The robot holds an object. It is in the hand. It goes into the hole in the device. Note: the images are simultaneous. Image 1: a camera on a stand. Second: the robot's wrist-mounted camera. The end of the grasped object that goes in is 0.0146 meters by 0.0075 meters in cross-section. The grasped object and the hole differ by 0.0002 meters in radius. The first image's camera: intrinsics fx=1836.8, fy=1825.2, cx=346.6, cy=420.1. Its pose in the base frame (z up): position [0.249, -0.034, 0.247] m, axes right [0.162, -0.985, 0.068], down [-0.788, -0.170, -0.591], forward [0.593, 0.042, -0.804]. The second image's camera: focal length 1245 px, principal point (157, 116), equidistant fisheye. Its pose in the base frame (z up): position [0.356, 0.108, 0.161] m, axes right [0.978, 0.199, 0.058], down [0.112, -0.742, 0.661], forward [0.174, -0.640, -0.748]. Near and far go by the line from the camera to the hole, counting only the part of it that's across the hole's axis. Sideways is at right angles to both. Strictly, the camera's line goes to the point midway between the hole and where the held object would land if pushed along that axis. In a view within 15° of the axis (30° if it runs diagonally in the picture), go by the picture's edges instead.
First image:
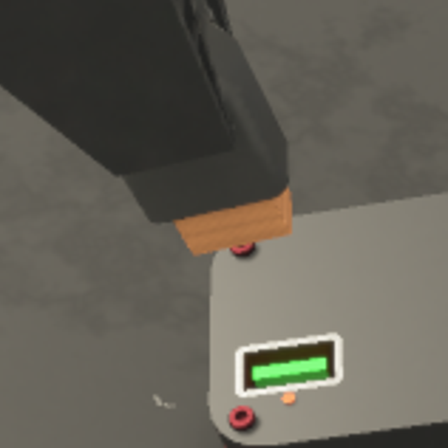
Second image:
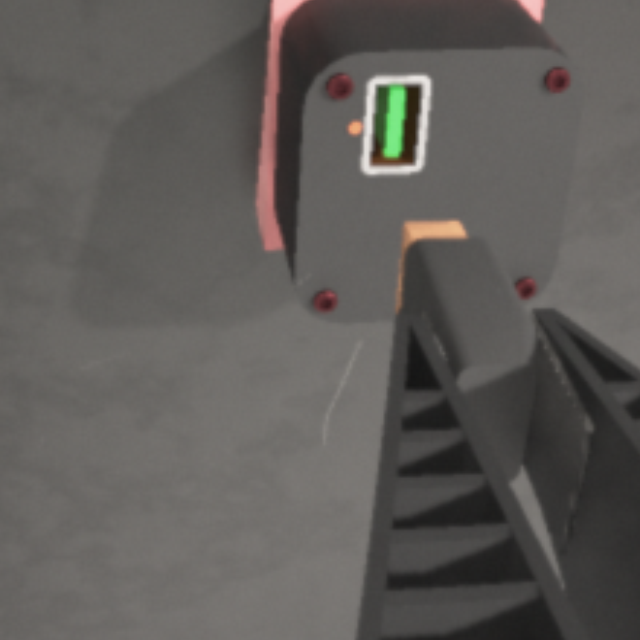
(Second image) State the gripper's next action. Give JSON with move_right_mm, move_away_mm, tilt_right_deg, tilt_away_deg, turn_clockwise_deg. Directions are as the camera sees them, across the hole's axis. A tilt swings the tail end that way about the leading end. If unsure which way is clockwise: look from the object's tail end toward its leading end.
{"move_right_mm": 4.8, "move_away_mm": 0.4, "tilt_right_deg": 0, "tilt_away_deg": 7, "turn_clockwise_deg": -1}
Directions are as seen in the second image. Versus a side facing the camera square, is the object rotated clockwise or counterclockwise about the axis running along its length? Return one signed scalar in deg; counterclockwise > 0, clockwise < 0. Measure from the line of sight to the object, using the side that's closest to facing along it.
-25
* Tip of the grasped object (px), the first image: (242, 225)
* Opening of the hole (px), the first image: (288, 365)
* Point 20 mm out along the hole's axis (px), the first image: (260, 286)
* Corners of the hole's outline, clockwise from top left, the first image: (242, 352), (334, 339), (335, 378), (242, 391)
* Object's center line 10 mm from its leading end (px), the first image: (218, 181)
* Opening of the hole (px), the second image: (396, 125)
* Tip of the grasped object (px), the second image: (426, 270)
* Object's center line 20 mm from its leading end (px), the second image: (458, 348)
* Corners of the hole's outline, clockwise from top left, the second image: (375, 83), (424, 82), (416, 165), (368, 167)
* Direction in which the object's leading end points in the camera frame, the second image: [0.00, -0.35, 0.94]
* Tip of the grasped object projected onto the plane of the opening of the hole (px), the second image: (368, 136)
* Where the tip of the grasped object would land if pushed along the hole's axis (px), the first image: (299, 386)
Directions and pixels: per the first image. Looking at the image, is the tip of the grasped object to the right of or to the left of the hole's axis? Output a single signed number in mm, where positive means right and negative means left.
1
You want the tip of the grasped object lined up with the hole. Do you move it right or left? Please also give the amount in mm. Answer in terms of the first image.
1 mm left
